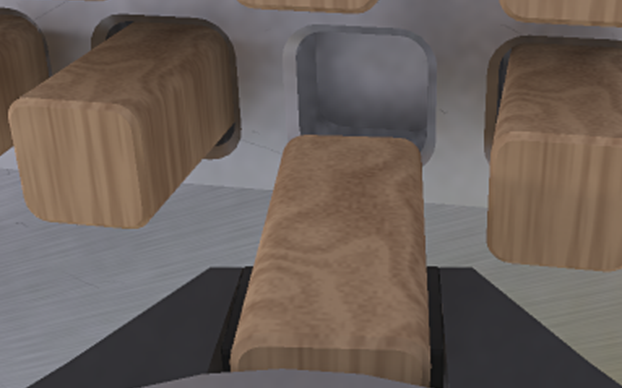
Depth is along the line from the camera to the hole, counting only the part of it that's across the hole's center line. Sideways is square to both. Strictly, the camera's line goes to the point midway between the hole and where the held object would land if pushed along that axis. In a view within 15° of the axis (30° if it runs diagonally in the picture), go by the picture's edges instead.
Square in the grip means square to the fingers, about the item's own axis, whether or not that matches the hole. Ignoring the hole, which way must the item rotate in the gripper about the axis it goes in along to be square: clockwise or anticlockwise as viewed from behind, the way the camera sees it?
anticlockwise

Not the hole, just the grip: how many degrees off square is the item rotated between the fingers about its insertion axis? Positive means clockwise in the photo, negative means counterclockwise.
2°

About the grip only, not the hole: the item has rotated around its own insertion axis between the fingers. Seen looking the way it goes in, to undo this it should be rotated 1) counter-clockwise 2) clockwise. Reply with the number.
1

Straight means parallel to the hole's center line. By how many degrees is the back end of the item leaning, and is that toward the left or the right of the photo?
9°, toward the right.

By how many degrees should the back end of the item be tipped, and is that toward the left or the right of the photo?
9°, toward the left.

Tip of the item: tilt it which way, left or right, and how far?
9° to the right

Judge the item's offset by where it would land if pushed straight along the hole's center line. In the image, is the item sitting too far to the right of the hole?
Yes

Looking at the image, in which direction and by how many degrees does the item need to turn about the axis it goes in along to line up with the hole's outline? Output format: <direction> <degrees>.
counterclockwise 2

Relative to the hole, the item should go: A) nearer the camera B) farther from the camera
A

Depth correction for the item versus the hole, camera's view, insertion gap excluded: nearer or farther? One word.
nearer

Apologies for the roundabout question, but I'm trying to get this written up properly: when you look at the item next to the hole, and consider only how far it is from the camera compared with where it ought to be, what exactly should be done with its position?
Move it closer to the camera
